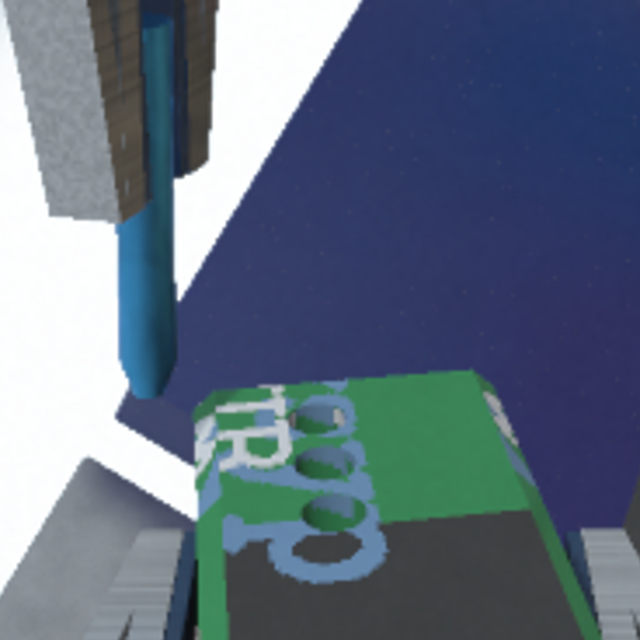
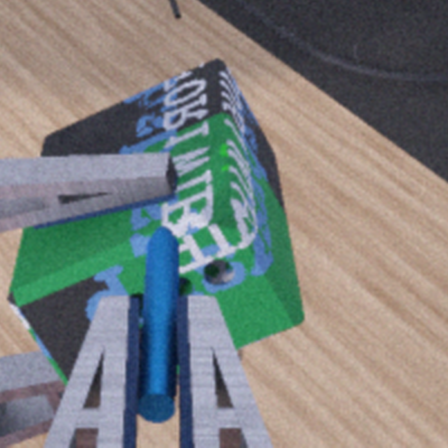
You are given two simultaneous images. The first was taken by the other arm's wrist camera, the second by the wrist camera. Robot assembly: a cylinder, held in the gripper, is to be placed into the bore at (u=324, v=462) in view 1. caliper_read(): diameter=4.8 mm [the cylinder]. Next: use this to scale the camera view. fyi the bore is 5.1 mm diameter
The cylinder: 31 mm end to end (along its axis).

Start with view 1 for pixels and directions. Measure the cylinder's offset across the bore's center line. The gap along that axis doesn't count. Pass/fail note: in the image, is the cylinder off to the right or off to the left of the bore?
Off to the left
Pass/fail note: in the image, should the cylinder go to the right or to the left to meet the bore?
To the right
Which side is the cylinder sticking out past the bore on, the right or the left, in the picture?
left
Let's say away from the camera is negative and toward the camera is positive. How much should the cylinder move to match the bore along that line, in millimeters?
+4.2 mm
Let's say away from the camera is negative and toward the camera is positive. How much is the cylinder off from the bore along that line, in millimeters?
-4.2 mm
